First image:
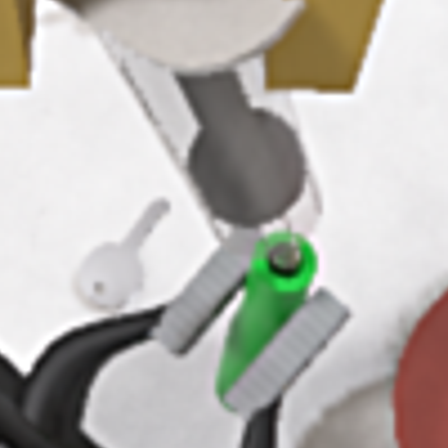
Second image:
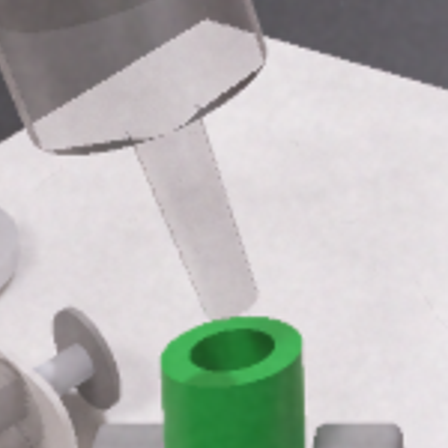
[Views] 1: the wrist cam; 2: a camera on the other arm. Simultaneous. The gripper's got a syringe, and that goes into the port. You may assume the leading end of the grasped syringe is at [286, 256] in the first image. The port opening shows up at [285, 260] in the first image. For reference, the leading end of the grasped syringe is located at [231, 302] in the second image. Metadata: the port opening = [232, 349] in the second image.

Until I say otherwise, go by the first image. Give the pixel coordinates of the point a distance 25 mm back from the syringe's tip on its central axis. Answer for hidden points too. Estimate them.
[260, 195]
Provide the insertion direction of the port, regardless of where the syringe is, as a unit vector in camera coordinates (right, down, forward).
[0.01, 0.26, 0.97]
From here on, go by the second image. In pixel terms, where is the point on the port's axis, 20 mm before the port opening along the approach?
[224, 135]
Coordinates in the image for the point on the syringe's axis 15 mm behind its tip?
[177, 158]
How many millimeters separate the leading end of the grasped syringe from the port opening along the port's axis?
5 mm
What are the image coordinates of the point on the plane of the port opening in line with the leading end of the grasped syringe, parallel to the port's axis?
[233, 357]
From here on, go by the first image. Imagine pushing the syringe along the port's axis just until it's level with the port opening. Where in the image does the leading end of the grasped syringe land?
[283, 266]
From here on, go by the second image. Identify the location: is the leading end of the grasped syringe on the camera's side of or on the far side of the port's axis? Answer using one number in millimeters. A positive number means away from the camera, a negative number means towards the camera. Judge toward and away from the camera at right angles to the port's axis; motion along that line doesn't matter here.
-1
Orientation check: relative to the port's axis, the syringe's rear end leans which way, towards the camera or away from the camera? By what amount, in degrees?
8° towards
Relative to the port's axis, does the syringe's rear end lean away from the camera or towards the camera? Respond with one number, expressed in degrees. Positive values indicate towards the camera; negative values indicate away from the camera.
8
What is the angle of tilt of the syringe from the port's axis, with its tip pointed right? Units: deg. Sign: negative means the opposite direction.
15
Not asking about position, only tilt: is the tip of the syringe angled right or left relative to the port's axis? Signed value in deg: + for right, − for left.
15
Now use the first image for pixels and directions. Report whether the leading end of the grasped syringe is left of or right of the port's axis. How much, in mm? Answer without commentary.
0 mm
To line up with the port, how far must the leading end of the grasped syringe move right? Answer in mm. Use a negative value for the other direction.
0
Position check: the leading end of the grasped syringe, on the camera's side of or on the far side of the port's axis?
camera's side
